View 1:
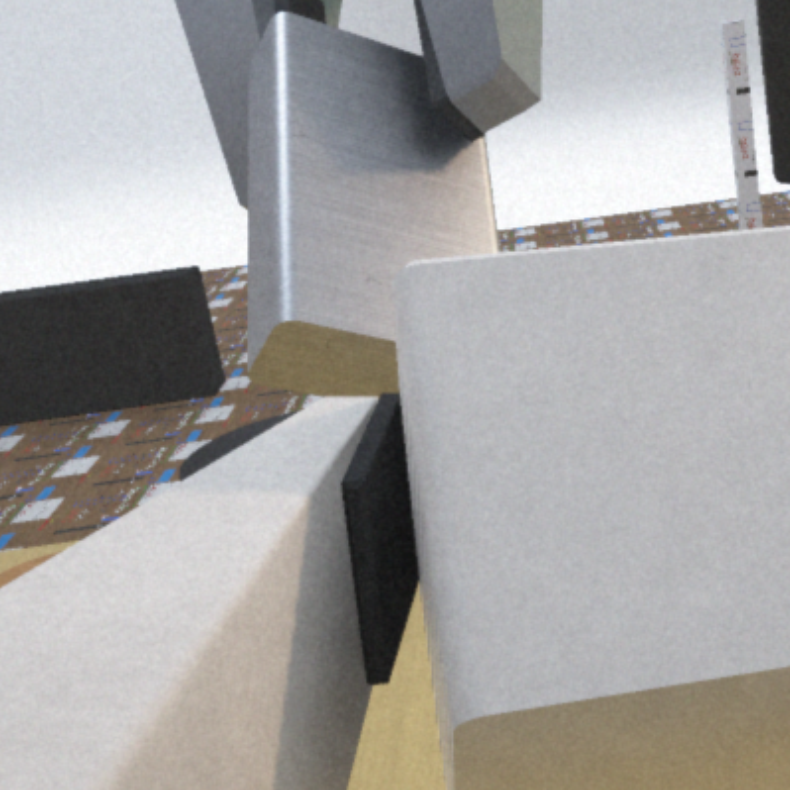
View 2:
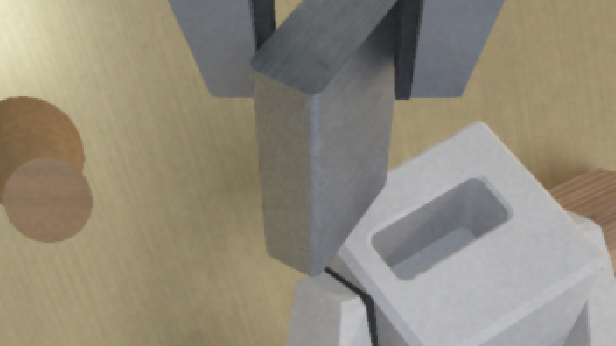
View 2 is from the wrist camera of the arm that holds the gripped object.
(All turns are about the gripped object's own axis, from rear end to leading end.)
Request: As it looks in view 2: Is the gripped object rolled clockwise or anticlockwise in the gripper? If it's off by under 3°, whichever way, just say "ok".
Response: clockwise

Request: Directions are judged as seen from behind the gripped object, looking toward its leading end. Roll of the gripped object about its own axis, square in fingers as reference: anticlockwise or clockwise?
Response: clockwise

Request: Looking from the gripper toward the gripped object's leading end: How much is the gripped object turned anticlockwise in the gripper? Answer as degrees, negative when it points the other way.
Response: -31

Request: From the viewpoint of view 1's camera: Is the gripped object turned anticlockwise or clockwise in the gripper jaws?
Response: anticlockwise
